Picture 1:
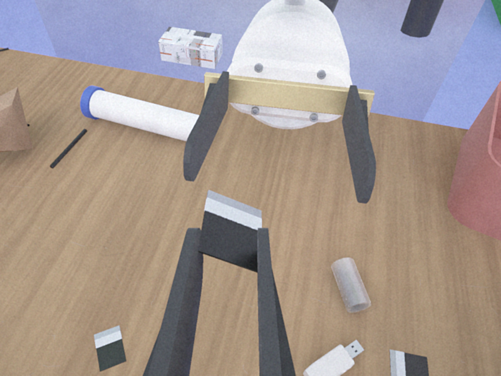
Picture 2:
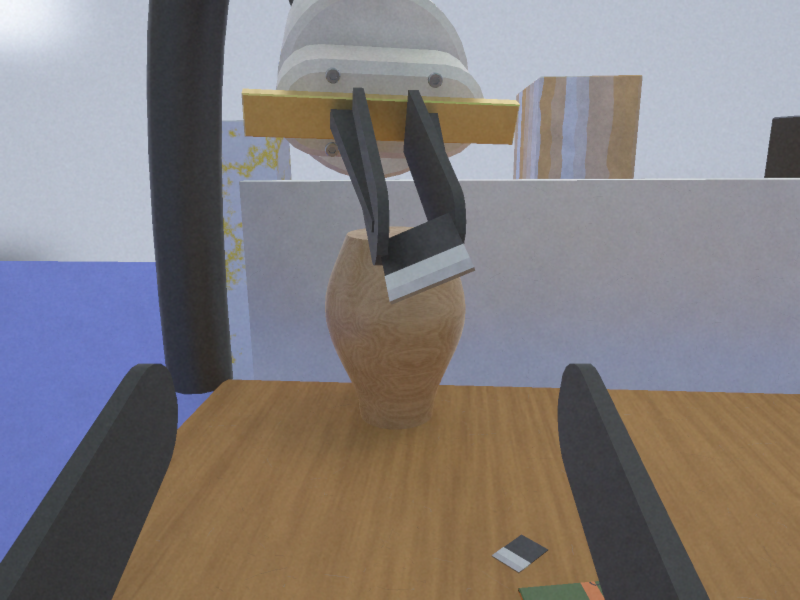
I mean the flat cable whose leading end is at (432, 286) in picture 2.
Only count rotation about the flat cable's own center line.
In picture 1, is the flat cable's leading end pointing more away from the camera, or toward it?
Away
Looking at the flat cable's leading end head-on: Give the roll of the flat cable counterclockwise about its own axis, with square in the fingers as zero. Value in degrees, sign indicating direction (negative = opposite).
26
